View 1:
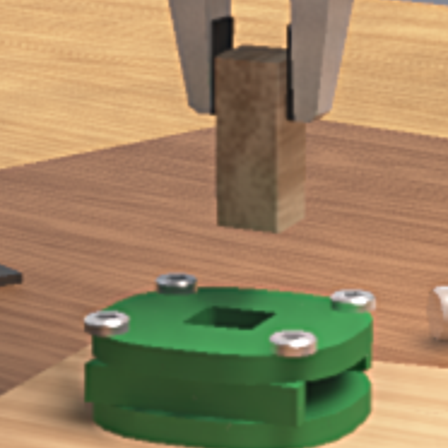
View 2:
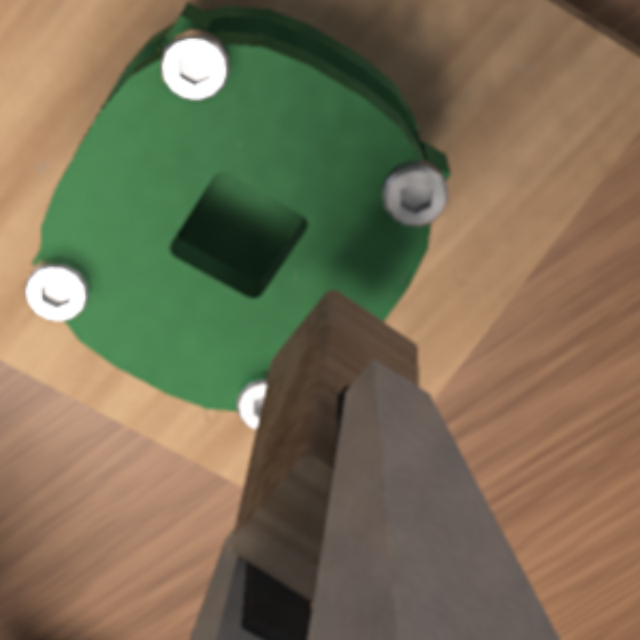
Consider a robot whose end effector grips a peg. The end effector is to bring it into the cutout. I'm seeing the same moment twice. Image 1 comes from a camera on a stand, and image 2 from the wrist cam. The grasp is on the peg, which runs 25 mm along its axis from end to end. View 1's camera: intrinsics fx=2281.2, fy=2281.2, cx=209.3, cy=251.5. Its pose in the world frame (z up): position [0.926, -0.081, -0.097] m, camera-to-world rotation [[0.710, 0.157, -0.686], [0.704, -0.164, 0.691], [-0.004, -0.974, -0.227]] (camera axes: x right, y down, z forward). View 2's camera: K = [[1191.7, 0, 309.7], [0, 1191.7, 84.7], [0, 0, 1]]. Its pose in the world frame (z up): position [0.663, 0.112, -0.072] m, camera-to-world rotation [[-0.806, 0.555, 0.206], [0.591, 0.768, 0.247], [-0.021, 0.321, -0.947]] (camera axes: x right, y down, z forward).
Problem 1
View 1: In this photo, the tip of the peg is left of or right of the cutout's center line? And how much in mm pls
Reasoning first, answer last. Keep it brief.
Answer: Tip at [260, 220], cutout at [230, 317]
Gap along the axis ≈ 11.9 mm
Pushed straight in, it lands at [260, 298]
Its miss has a component of 30.9 px right
Scale that way ≈ 6.76 px/mm
Offset = 30.9 / 6.76 = 4.6 mm
Answer: right, 4.6 mm
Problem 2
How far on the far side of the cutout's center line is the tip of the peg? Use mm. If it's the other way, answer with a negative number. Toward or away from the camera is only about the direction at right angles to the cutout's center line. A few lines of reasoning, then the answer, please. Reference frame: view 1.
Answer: View 1: tip at [260, 220], cutout at [230, 317]
View 2: tip at [344, 357], cutout at [238, 236]
Let g be the gap along the axis, d the offset away from view 1's camera, and s the offset to the right in view 1
s ≈ 4.6 mm
In view 1 it looks 14.5 mm out along the axis: 0.97 g + 0.26 d = 14.5
In view 2 it looks 11.7 mm across the axis (right is positive): 1.0 d + 0.01 s = 11.7
Solving: g = 11.8 mm, d = 11.7 mm
Answer: 11.7
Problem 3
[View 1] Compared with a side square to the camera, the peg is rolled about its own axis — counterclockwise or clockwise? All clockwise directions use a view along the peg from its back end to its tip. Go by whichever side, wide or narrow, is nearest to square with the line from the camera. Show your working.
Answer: Across its tip, its midline runs from [229, 216] to [293, 224]
Square to the camera, that would run from [225, 220] to [296, 220]
So it's rolled about 25° clockwise
Answer: clockwise
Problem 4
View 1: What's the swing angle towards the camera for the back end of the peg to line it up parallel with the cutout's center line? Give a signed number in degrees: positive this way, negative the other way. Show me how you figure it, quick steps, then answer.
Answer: If it were straight, the peg would be seen about 78° from end-on
It's seen about 74° from end-on
Its back end leans 78 - 74 = 4° closer to the camera, so its tip points farther from the camera
Answer: -4
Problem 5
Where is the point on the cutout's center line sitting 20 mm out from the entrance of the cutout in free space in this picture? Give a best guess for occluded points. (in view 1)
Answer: [229, 183]
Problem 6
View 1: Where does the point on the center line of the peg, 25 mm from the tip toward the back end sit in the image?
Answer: [260, 56]
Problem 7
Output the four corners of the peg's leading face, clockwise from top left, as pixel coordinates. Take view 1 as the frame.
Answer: [214, 225], [243, 208], [307, 215], [278, 233]
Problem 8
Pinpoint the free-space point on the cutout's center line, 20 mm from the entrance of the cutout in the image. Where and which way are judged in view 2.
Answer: [220, 339]
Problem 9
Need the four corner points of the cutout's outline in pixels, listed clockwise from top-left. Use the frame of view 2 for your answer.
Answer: [218, 167], [312, 221], [257, 302], [164, 251]
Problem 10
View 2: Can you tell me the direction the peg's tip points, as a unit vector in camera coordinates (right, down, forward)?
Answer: [0.08, -0.31, 0.95]
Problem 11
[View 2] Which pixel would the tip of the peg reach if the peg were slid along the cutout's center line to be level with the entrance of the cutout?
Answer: [343, 294]
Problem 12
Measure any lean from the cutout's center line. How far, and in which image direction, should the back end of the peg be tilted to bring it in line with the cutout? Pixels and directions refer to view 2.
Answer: 4° to the right
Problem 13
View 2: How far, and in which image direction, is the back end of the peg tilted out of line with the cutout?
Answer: 4° to the left
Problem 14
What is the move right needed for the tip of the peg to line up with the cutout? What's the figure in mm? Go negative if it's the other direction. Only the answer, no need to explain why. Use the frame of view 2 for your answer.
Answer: -11.2
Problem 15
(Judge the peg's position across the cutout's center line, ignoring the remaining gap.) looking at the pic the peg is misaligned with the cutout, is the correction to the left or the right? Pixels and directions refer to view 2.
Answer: to the left
